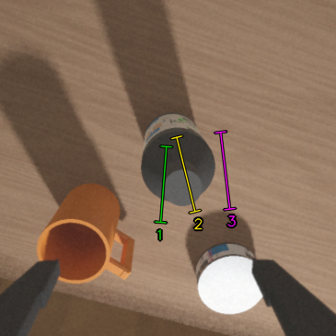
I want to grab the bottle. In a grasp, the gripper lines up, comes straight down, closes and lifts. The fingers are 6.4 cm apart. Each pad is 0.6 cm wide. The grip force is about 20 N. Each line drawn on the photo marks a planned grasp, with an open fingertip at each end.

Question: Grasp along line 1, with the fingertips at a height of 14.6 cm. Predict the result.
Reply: A finger catches its edge, and pushes it aside.
